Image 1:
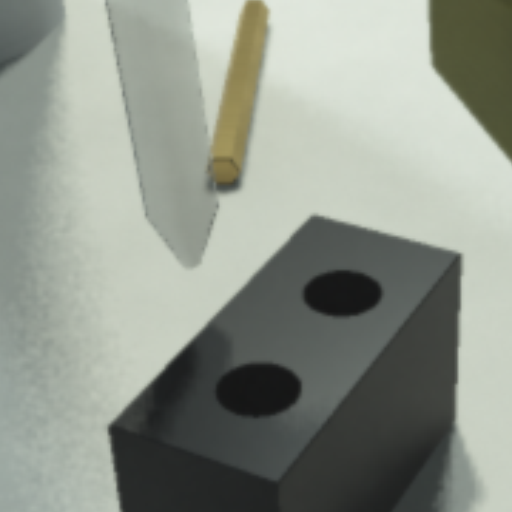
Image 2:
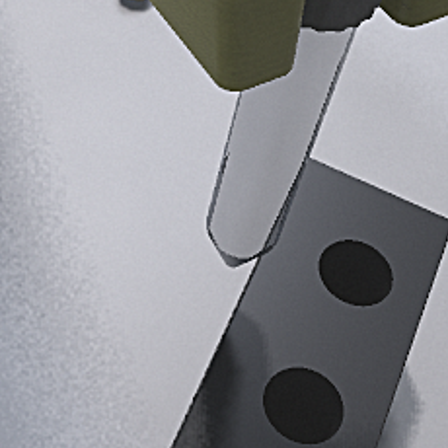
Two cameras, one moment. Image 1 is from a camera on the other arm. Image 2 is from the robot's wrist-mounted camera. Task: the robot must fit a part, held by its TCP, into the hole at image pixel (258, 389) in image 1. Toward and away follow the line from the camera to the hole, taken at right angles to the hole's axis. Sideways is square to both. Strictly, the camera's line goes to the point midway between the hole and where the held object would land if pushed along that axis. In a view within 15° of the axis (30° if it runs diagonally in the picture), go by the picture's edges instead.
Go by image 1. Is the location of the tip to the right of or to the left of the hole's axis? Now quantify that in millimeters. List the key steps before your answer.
Tip at (191, 263), hole at (258, 389)
Gap along the axis ≈ 8.2 mm
Pushed straight in, it lands at (195, 306)
Its miss has a component of 56.2 px left
Scale that way ≈ 6.68 px/mm
Offset = 56.2 / 6.68 = 8.4 mm
Final answer: 8.4 mm left

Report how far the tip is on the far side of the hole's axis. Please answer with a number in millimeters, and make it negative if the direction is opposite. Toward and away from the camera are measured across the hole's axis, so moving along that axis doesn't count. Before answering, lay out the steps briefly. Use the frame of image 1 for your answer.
Image 1: tip at (191, 263), hole at (258, 389)
Image 2: tip at (232, 259), hole at (303, 405)
Let g be the gap along the axis, d the offset away from image 1's camera, and s the offset to the right in image 1
s ≈ -8.4 mm
In image 1 it looks 19.8 mm out along the axis: 0.77 g + 0.63 d + 0.02 s = 19.8
In image 2 it looks -21.1 mm across the axis (right is positive): -0.71 d + 0.71 s = -21.1
Solving: g = 8.5 mm, d = 21.3 mm
Final answer: 21.3

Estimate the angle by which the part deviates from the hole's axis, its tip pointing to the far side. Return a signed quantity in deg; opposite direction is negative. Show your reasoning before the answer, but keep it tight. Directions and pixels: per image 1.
If it were straight, the part would be seen about 56° from end-on
It's seen about 57° from end-on
Its tail end leans 57 - 56 = 1° to the far side, so its tip points to the near side
Final answer: -1
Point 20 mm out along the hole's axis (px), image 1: (251, 275)
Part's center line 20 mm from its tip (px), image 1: (171, 149)
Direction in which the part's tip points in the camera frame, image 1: [0.09, 0.79, 0.60]
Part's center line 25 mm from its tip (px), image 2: (261, 168)
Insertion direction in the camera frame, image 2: [-0.11, 0.55, 0.83]
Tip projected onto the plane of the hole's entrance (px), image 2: (221, 285)
